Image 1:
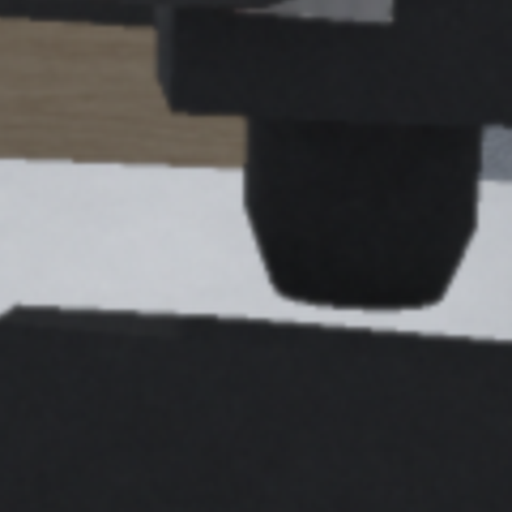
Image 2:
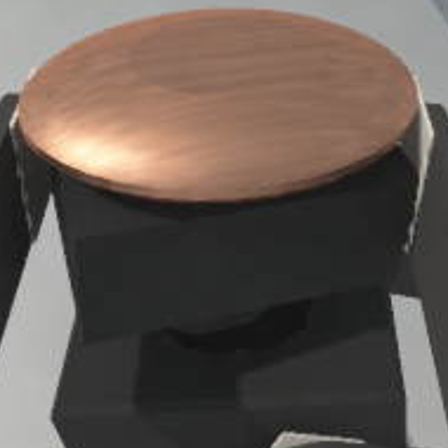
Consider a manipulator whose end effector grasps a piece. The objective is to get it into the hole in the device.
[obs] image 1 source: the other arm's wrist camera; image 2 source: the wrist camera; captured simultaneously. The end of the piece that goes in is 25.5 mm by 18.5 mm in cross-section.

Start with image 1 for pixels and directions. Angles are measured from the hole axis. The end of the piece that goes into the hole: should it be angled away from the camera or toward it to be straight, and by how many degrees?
Toward the camera, 12°
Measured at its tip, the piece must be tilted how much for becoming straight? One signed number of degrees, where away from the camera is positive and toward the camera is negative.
-12°
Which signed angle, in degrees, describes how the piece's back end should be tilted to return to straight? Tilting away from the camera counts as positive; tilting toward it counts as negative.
+12°
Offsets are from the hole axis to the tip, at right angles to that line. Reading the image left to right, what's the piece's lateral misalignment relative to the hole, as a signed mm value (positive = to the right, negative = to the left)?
-1 mm
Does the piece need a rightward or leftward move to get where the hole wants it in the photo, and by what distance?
Rightward, 1 mm
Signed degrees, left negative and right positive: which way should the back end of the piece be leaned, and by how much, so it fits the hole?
+2°
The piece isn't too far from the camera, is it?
Yes, it is.
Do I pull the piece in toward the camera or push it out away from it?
Pull it in toward the camera, 4 mm.
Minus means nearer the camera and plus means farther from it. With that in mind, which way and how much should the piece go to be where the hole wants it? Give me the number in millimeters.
-4 mm
